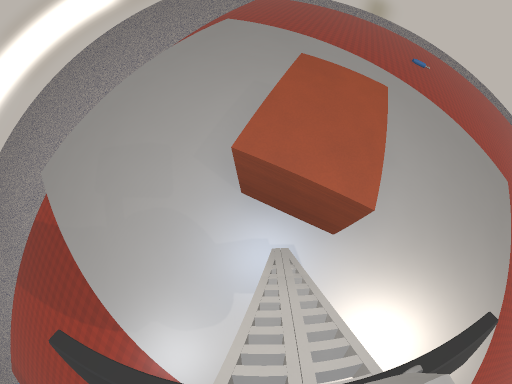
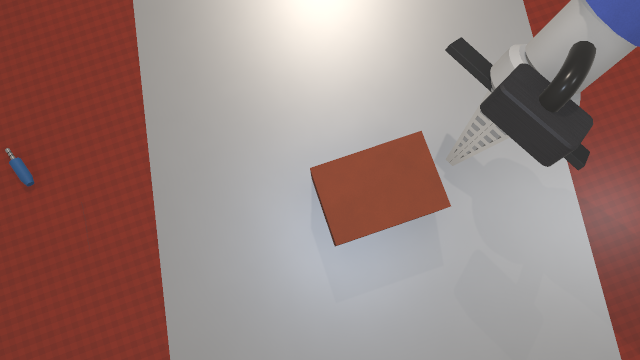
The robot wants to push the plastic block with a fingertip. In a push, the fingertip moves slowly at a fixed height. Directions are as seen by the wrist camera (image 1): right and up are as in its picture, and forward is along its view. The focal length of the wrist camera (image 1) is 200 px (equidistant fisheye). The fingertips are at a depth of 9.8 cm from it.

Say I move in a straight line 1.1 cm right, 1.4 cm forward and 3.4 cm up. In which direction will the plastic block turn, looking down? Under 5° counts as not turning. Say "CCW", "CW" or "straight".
straight

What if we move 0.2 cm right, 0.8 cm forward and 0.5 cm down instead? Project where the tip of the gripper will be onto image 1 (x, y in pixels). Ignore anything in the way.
[281, 257]

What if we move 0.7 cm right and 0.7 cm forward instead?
[290, 249]

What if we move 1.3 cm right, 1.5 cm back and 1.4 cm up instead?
[313, 231]

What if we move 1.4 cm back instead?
[283, 263]
